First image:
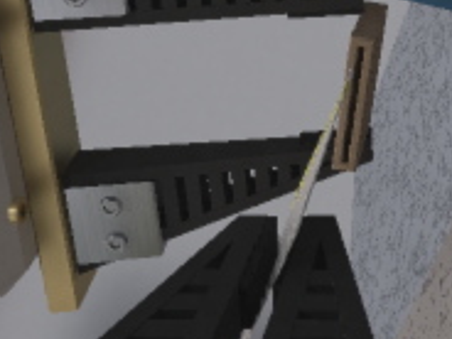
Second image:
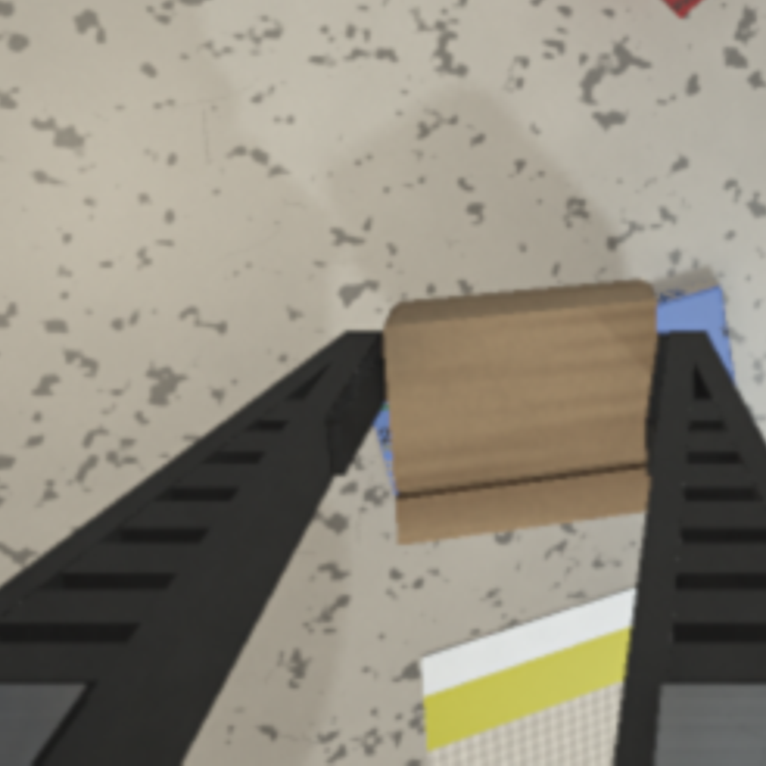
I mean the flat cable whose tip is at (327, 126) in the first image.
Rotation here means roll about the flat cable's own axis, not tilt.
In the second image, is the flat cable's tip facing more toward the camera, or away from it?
toward

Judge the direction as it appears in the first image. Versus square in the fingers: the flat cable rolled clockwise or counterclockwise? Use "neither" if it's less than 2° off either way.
clockwise

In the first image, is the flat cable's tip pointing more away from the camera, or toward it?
away
